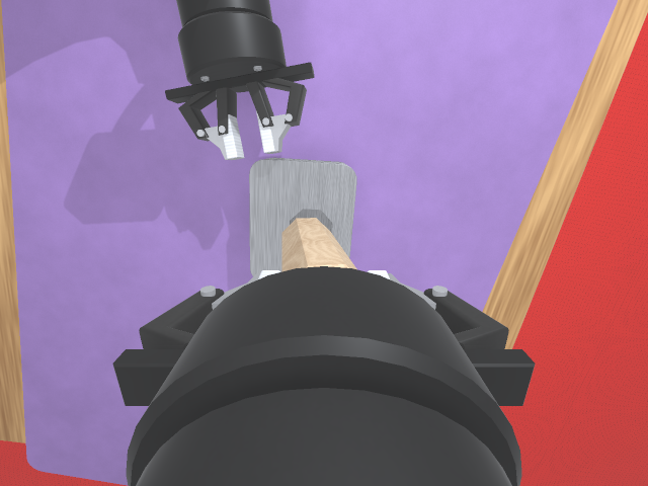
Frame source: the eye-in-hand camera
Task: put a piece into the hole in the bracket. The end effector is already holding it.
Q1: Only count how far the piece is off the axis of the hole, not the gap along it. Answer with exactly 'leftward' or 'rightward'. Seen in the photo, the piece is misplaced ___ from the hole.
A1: leftward
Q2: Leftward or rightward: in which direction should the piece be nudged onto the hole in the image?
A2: Rightward
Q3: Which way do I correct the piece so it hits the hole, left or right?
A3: right
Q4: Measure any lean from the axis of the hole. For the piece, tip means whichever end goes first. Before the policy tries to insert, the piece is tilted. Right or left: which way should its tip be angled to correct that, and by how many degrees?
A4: Right, 7 degrees
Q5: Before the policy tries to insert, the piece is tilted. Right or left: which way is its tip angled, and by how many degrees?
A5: Left, 7 degrees
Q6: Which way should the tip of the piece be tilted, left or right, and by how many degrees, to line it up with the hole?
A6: Right, 7 degrees
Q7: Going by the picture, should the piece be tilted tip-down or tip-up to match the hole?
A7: tip-up
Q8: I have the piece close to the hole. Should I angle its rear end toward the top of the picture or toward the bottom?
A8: Bottom
